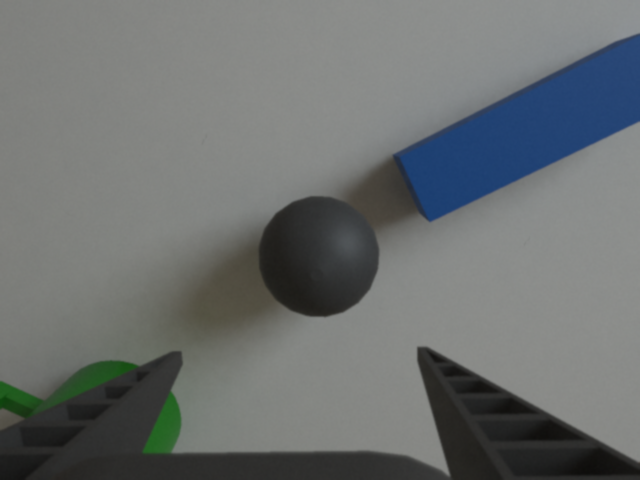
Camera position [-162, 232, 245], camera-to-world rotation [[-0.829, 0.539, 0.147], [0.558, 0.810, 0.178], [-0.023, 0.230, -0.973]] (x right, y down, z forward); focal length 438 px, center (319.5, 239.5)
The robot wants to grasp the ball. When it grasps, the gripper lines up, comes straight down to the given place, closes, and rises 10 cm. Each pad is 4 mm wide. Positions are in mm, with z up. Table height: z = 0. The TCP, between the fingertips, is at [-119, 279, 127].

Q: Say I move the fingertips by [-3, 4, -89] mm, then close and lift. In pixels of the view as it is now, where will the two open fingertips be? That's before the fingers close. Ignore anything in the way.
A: [251, 271] and [392, 268]

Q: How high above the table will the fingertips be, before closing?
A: 38 mm

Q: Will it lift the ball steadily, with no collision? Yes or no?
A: Yes

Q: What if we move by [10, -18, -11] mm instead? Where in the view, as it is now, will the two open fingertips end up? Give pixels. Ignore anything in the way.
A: [133, 314] and [353, 309]

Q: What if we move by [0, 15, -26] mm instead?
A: [231, 354] and [425, 350]

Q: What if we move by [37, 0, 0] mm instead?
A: [90, 416] and [314, 412]

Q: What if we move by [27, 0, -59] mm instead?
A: [178, 322] and [336, 318]
